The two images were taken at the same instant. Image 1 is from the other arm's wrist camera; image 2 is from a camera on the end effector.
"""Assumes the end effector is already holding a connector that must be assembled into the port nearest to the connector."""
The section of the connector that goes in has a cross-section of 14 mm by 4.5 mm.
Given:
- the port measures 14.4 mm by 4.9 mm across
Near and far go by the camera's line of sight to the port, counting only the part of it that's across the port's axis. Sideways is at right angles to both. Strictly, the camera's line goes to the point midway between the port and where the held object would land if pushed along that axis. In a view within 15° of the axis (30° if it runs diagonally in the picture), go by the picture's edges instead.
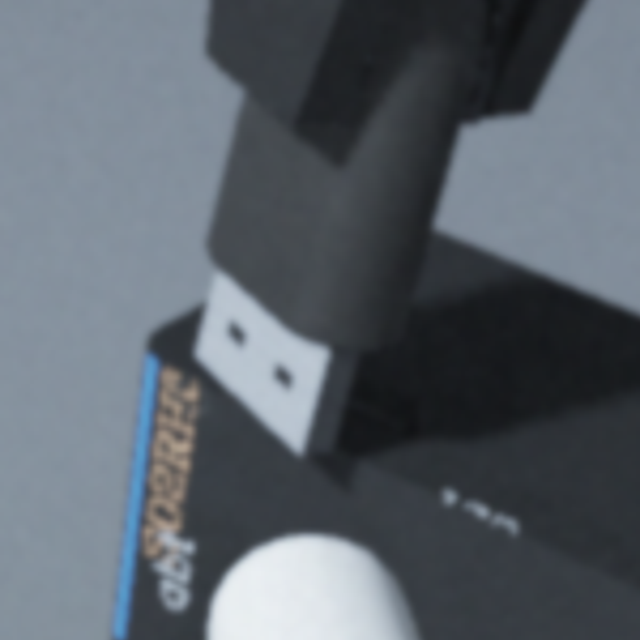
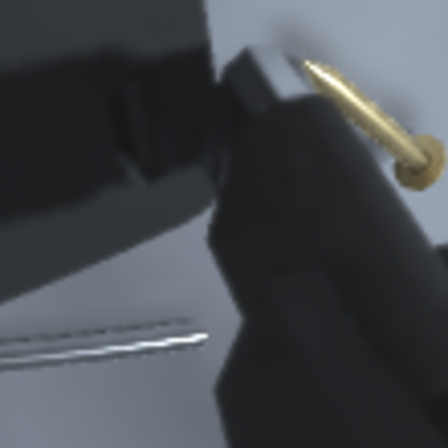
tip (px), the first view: (271, 404)
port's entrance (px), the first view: (344, 390)
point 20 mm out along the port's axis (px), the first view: (381, 145)
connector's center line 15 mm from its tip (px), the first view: (321, 219)
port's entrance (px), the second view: (142, 130)
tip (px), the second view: (231, 110)
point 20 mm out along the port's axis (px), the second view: (244, 296)
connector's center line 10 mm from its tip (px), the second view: (275, 184)
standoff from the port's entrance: 1 mm
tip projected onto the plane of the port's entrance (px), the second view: (224, 101)
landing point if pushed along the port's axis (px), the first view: (269, 421)
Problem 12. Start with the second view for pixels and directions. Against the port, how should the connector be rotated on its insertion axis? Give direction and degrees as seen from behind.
Anticlockwise 22°
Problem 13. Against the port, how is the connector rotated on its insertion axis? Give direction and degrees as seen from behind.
Clockwise 22°
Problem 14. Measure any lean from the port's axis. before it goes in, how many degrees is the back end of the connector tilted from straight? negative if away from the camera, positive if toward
+5°
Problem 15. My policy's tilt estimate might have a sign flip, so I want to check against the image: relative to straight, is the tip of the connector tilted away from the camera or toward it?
The tip is tilted away from the camera.
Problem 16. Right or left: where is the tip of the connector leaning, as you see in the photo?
right
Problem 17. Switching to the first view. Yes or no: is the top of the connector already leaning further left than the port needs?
no
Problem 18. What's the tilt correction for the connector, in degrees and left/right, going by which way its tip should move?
6° right
